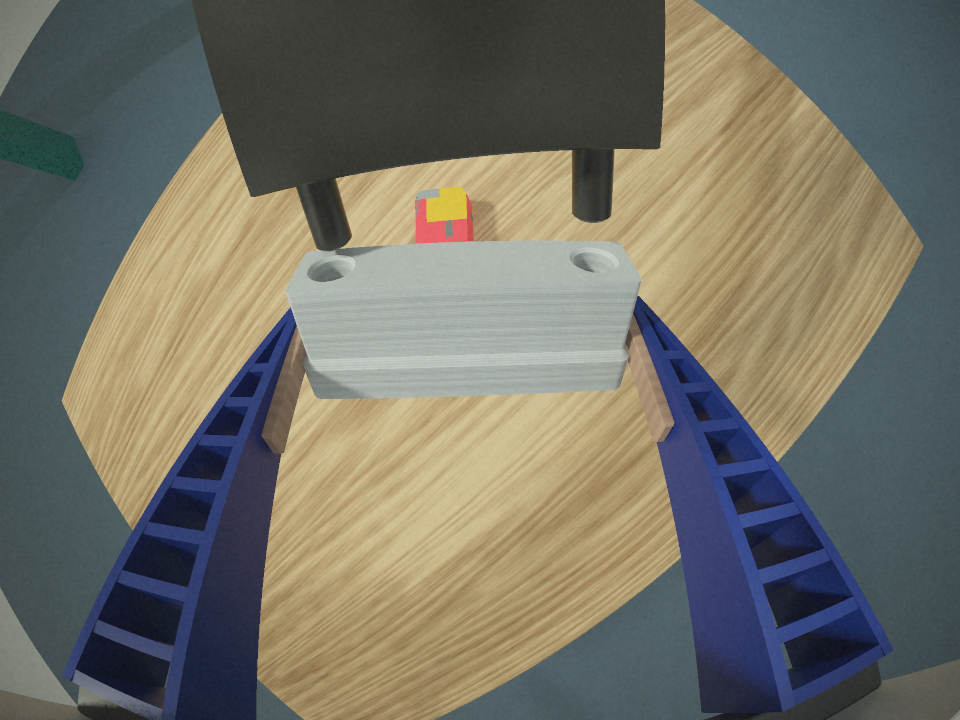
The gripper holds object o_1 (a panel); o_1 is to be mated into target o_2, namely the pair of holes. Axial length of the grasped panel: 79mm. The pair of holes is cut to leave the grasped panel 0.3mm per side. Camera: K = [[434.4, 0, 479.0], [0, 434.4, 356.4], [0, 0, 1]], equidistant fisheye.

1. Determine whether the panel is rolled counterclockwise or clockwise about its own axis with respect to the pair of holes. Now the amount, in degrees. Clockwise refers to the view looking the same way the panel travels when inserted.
Clockwise, 1.1°
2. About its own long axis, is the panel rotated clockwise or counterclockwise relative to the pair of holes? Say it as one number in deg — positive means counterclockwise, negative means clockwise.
-1.1
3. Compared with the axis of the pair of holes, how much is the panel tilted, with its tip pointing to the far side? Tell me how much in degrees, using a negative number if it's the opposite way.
0.6
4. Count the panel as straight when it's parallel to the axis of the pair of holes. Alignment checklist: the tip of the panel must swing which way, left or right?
left
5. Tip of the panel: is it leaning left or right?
Right.
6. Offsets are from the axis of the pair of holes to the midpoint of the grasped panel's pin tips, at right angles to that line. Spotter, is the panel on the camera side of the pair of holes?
No
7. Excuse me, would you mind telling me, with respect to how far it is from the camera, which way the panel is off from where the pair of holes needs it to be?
Too far from the camera
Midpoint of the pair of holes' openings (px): [462, 260]
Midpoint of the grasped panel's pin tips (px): [459, 225]
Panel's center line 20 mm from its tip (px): [443, 112]
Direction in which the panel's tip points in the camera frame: [0.10, 0.71, 0.69]
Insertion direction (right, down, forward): [0.01, 0.73, 0.69]
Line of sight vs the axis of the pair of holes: 59.4°
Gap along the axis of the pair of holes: 4 mm
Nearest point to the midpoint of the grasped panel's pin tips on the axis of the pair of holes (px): [461, 238]
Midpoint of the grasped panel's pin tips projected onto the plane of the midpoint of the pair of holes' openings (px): [460, 247]
